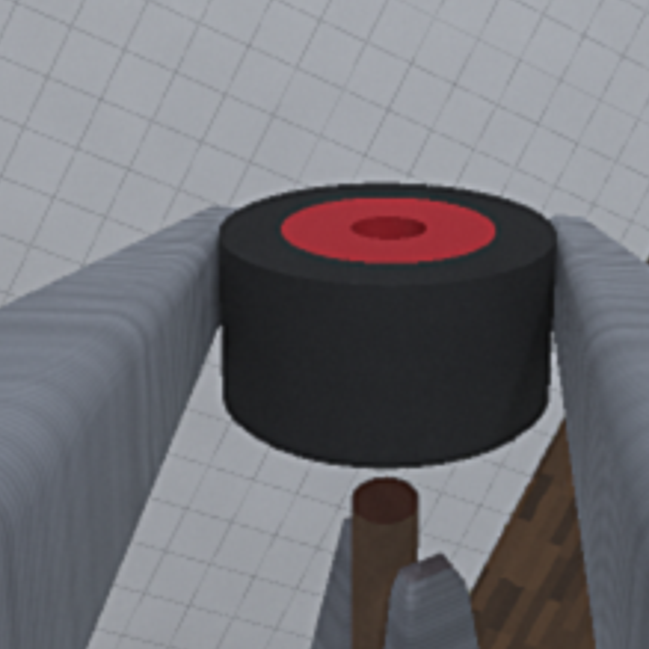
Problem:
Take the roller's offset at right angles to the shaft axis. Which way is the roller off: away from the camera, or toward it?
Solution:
away
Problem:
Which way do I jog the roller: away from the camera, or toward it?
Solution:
toward
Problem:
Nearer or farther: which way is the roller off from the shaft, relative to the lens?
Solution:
Farther
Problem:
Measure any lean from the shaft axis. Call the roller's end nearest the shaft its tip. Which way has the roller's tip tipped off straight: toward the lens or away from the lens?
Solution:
Toward the lens, by 13°.
